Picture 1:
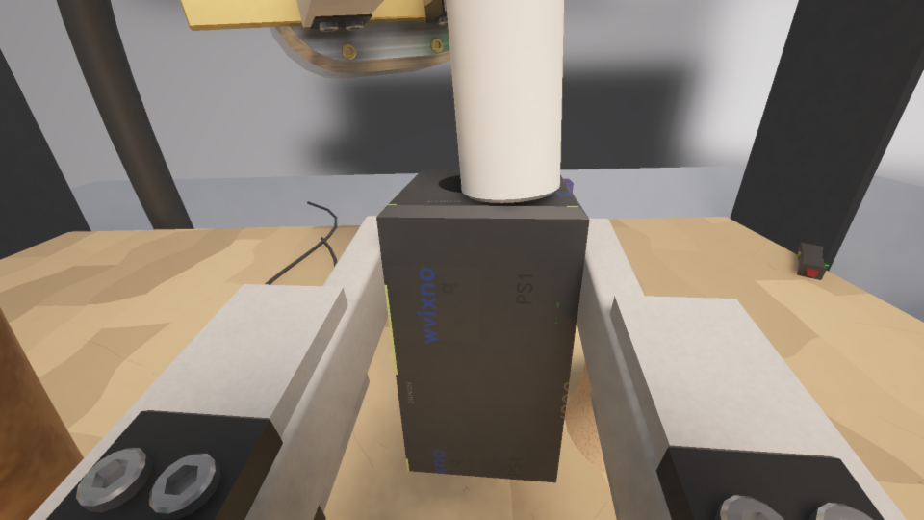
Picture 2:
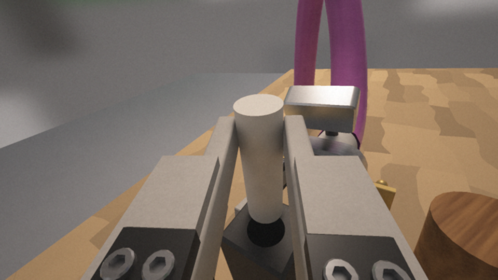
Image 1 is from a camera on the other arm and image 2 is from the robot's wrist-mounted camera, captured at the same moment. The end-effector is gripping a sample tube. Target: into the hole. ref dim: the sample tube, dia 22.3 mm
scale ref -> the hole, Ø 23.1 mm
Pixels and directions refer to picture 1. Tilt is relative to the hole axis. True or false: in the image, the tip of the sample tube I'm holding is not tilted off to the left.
True
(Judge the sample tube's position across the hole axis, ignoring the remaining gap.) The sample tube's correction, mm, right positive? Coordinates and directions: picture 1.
-6.9 mm
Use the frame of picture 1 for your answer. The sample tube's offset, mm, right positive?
6.9 mm
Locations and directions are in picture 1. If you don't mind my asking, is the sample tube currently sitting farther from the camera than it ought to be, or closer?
closer
